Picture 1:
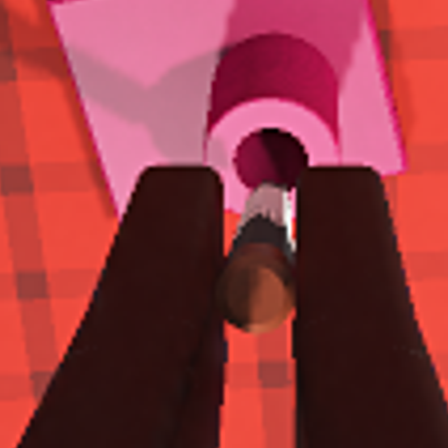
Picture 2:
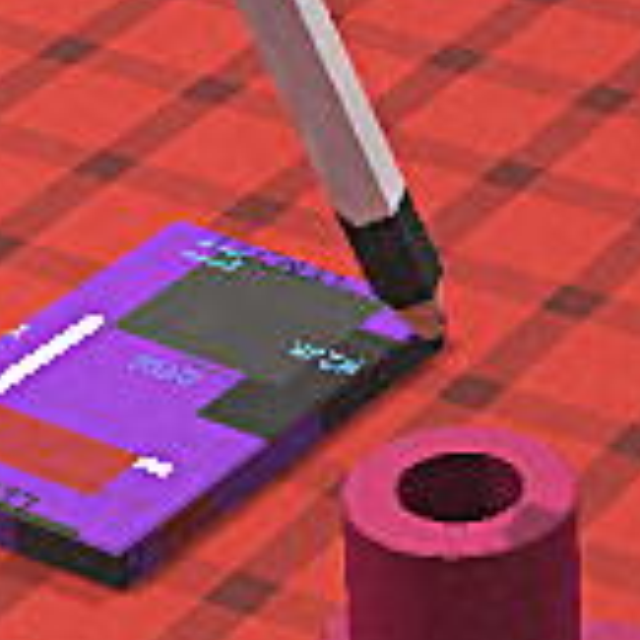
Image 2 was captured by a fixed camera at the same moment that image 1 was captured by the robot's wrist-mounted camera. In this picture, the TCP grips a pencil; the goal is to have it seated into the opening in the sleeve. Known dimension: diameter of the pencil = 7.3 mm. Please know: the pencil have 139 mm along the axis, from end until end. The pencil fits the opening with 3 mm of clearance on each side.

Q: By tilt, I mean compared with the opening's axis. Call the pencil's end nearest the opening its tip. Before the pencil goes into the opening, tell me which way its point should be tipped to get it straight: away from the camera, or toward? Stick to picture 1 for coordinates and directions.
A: Toward

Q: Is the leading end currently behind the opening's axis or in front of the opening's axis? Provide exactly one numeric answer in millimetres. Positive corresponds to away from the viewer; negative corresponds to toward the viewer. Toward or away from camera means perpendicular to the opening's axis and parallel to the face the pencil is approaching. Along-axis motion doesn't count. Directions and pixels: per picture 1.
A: -2

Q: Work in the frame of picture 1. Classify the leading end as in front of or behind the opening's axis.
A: in front
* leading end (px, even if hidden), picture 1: (270, 197)
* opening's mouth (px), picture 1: (270, 162)
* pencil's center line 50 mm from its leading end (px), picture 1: (267, 220)
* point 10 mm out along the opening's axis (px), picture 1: (269, 188)
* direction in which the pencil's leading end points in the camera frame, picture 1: [-0.02, -0.10, 0.99]
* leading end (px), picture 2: (438, 347)
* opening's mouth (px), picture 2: (460, 487)
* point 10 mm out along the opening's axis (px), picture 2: (457, 405)
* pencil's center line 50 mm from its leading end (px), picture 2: (286, 17)
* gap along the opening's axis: 18 mm
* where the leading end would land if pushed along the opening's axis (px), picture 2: (443, 496)
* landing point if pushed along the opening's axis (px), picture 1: (273, 150)

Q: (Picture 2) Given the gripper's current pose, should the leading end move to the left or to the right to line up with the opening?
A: right
